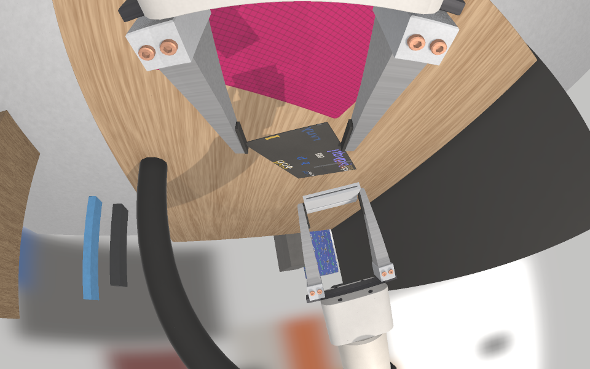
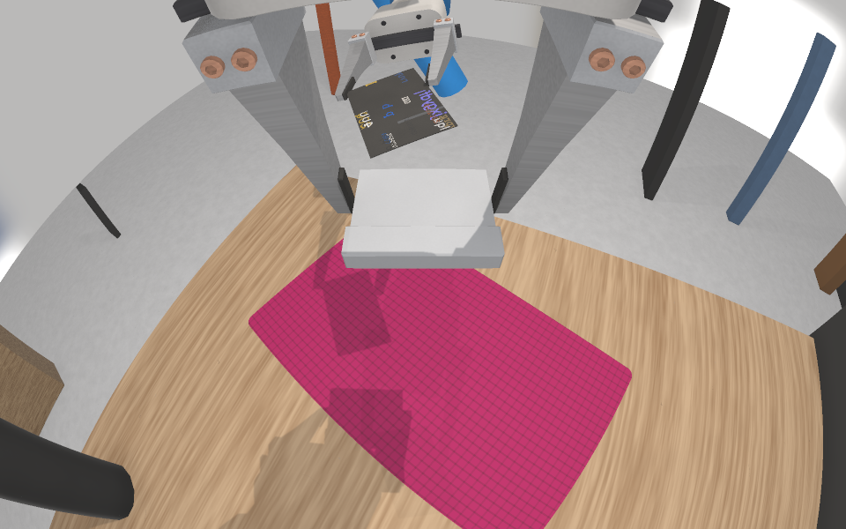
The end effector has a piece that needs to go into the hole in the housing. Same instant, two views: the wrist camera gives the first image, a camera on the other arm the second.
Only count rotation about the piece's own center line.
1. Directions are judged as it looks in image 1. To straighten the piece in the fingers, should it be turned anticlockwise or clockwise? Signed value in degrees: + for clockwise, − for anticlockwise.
1
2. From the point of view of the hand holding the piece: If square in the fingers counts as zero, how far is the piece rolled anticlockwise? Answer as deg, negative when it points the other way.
1
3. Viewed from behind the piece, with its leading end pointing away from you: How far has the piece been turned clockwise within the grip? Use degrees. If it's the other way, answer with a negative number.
-1
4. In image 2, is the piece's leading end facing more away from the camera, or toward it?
toward
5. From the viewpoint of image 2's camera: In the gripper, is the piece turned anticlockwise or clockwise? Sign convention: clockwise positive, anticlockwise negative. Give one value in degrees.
1
